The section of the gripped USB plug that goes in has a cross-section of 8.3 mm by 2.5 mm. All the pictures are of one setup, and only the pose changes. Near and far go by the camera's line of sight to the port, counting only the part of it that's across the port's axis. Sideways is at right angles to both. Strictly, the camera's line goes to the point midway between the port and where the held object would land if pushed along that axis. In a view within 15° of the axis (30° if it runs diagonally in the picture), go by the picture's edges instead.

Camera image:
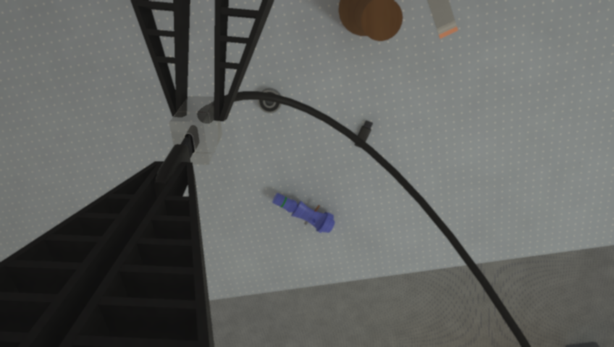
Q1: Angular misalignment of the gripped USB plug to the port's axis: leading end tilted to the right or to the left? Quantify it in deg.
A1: 0°
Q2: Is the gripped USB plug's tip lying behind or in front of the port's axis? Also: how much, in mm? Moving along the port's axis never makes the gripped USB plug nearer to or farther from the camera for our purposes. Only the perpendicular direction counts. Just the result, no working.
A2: 0.0 mm
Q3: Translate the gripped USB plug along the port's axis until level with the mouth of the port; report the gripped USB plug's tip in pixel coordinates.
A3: [189, 143]
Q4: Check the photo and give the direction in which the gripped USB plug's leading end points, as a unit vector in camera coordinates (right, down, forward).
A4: [0.05, -0.56, 0.83]
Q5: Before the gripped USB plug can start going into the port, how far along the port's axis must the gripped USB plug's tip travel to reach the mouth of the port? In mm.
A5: 2.0 mm

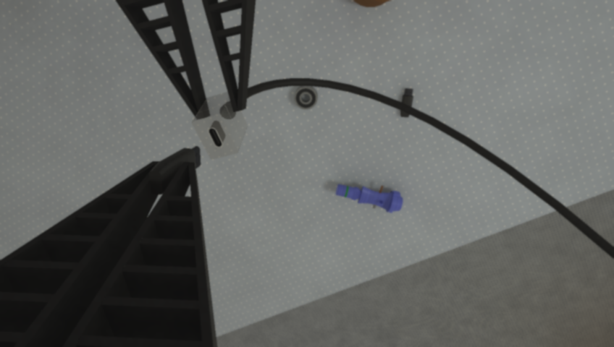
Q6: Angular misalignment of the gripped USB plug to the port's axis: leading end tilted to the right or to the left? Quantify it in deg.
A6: right, 15°
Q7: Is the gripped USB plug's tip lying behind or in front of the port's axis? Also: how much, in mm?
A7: behind, 2.6 mm
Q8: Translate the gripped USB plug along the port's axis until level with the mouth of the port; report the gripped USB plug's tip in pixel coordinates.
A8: [206, 139]
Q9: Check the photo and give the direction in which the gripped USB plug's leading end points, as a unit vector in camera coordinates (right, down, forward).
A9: [0.20, -0.33, 0.92]
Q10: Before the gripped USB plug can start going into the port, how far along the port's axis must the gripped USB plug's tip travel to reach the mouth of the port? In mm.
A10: 13.4 mm

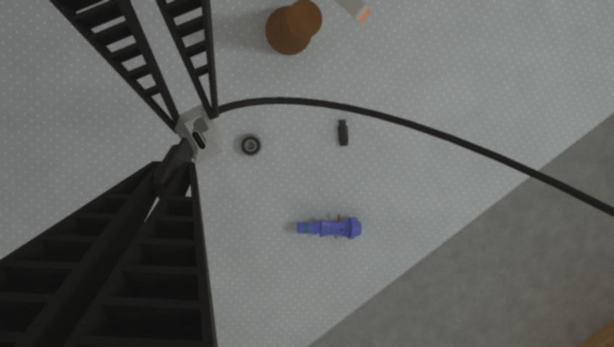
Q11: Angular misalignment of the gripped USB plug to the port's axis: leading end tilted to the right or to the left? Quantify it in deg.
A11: right, 10°
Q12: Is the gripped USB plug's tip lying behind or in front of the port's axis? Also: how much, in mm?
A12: in front, 4.5 mm
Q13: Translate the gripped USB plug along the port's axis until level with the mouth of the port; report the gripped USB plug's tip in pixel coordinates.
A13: [192, 128]
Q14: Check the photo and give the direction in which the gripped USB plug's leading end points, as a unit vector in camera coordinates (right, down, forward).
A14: [0.05, -0.56, 0.83]
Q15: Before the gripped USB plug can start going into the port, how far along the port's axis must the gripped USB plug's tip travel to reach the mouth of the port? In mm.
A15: 23.6 mm

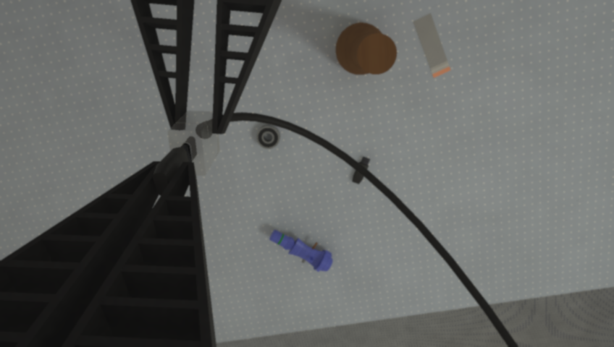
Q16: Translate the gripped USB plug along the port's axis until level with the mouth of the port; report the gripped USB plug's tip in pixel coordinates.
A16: [187, 153]
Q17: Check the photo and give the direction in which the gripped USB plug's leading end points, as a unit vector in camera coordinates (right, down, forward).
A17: [-0.01, -0.36, 0.93]
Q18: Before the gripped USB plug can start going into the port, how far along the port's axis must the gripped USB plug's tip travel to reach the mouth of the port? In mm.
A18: 0.9 mm

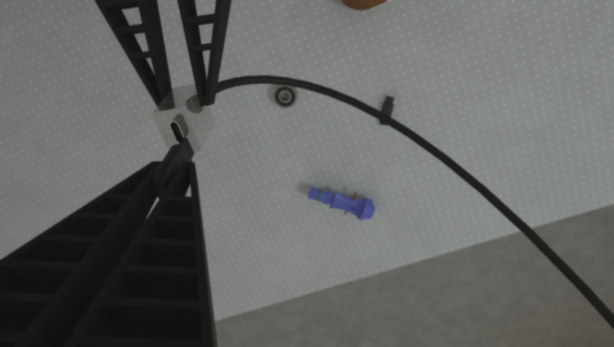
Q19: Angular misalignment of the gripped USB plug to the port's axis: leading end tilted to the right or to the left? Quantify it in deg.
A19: 0°
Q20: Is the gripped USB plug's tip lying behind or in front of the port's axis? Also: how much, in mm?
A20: behind, 1.7 mm
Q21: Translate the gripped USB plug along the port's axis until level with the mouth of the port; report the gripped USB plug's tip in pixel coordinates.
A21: [189, 143]
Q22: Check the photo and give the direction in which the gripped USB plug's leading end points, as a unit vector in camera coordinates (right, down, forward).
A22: [0.05, -0.56, 0.83]
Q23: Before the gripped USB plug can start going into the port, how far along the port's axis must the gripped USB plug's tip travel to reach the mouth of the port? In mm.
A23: 1.8 mm

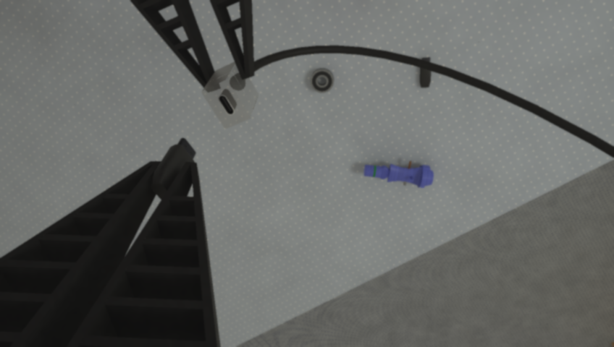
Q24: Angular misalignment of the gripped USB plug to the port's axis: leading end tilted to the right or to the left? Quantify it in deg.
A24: 0°
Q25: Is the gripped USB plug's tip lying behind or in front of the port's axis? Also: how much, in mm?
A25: behind, 12.1 mm
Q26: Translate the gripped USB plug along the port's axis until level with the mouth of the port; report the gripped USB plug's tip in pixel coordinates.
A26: [202, 121]
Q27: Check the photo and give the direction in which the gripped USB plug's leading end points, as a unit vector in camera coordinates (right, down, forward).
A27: [0.05, -0.56, 0.83]
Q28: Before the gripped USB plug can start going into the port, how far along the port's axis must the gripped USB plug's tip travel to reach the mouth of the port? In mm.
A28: 21.2 mm

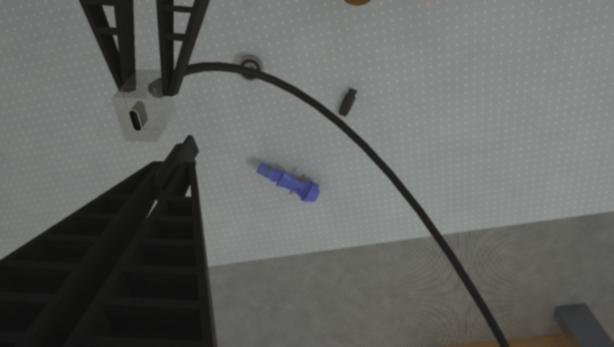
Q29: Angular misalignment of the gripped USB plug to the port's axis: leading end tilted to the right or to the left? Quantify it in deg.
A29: right, 5°
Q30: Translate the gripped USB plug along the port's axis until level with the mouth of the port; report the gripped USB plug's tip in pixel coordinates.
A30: [194, 141]
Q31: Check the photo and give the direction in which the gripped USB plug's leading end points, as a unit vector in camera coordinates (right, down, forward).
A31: [0.16, -0.62, 0.77]
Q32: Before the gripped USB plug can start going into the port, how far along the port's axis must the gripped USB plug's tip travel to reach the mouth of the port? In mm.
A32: 1.3 mm

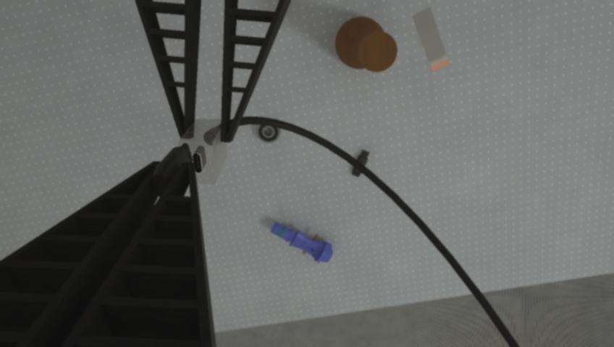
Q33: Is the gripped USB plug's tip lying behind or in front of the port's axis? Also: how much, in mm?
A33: in front, 3.8 mm
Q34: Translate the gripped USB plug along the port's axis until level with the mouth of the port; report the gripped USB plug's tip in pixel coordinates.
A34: [190, 149]
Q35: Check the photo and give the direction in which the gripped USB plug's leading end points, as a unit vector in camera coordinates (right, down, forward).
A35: [0.02, -0.41, 0.91]
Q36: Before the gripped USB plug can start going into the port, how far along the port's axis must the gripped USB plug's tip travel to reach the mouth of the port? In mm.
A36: 3.0 mm
